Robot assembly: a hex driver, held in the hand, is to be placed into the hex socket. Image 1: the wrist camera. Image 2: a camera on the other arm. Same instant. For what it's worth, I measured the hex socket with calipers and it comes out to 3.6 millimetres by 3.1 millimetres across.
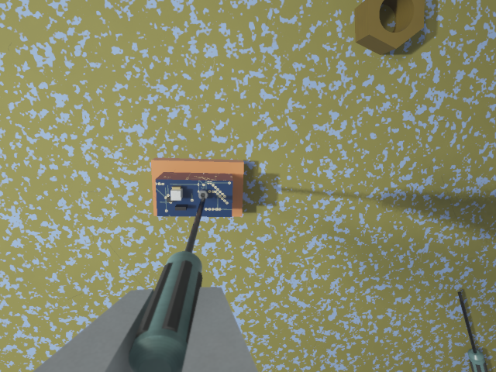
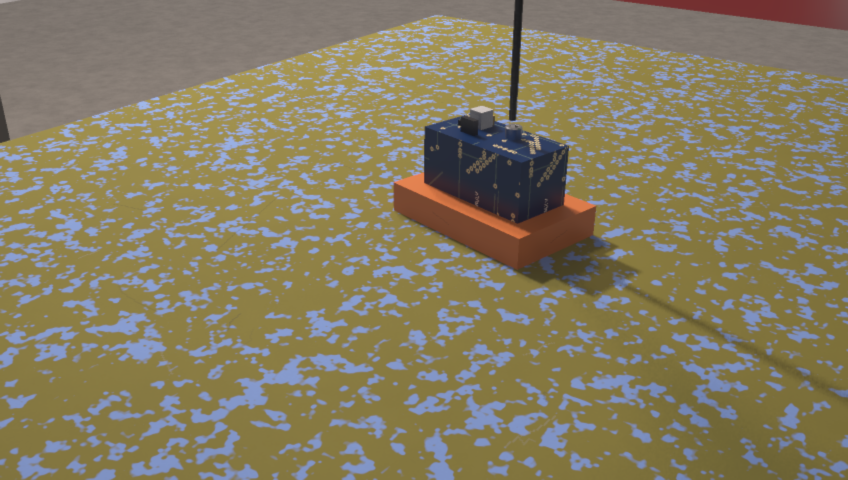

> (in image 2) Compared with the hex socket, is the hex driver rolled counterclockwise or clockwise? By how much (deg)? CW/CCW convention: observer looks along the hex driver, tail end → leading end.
Hard to tell from this view: probably between 19° clockwise and 32° counterclockwise. I'd look again from closer, or from another side.
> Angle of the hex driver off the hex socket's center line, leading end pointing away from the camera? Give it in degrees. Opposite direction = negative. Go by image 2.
0
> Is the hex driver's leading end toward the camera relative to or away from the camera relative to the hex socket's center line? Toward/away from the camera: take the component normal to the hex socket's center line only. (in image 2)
toward
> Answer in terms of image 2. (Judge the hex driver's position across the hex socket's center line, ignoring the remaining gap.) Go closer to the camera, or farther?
Farther.
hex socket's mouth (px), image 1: (203, 195)
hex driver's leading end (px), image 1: (203, 198)
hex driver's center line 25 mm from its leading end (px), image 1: (199, 211)
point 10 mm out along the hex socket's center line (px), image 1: (201, 199)
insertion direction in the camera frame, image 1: [-0.08, -0.25, 0.96]
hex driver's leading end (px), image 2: (512, 120)
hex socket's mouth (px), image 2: (513, 126)
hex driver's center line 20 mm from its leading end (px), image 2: (515, 67)
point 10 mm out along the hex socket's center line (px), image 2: (515, 100)
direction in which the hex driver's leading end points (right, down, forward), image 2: [-0.01, 0.89, 0.45]
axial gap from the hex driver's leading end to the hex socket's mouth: 2.7 mm
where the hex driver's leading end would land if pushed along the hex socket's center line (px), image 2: (512, 127)
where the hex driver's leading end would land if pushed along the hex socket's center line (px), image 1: (203, 197)
